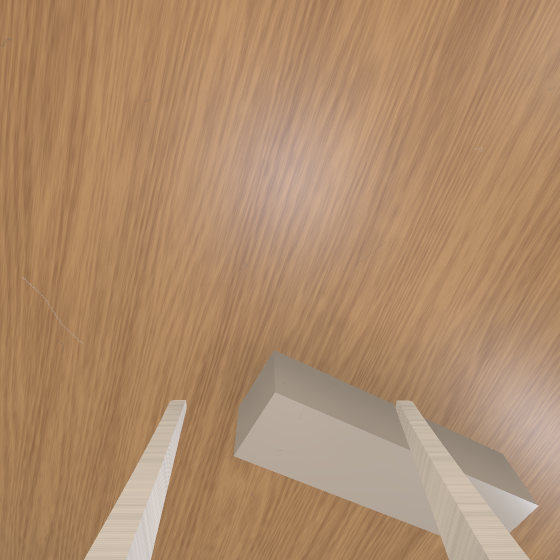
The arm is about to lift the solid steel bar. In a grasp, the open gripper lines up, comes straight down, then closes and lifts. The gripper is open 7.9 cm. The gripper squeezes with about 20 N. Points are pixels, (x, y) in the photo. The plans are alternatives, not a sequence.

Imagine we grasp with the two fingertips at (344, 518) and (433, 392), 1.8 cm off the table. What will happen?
It's held firmly, and lifts cleanly.

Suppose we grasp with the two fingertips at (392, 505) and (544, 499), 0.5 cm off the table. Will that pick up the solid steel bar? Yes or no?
No

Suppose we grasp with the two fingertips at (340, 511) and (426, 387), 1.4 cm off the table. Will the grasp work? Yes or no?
Yes

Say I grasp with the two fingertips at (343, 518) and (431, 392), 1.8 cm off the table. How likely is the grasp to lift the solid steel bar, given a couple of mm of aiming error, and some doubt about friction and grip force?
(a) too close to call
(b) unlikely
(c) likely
c

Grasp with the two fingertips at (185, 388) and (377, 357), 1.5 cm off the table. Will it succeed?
No

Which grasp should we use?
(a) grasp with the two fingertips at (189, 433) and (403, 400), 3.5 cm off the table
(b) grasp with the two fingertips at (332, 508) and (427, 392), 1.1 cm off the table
(b)

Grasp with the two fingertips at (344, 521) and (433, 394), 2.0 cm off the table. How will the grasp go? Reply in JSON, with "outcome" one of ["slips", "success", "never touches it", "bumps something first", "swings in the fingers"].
{"outcome": "success"}

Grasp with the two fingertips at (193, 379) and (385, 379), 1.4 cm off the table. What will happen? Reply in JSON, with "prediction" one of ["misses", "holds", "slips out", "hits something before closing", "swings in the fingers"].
{"prediction": "slips out"}

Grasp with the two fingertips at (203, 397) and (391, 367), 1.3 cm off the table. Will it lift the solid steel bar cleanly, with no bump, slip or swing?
No.

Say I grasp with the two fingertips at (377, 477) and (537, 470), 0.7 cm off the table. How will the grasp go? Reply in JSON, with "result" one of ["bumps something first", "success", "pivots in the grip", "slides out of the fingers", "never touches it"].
{"result": "bumps something first"}
